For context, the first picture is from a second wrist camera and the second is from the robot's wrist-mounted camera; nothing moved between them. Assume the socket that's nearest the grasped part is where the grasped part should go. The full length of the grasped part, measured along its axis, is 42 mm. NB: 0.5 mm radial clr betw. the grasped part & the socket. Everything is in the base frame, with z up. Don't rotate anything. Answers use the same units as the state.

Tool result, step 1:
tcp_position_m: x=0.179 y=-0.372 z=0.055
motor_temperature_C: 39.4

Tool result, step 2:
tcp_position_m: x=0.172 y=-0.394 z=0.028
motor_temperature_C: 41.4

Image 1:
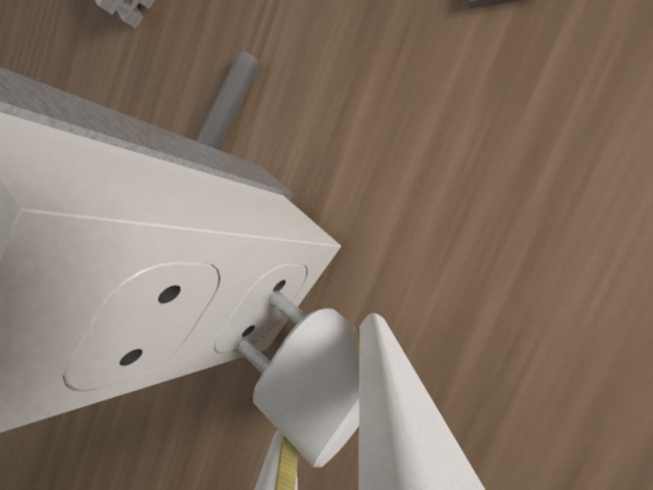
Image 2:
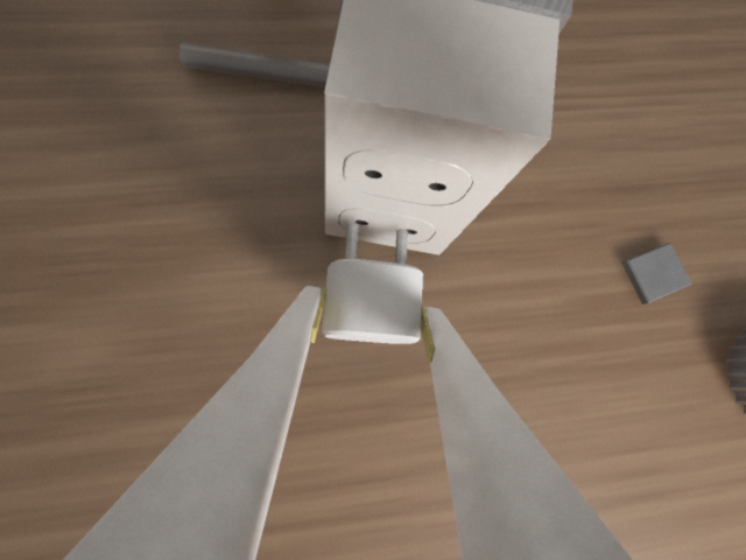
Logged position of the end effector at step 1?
x=0.179 y=-0.372 z=0.055

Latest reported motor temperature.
41.4 C

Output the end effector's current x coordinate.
0.172

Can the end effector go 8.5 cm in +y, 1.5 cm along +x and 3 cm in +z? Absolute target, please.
x=0.187 y=-0.309 z=0.058
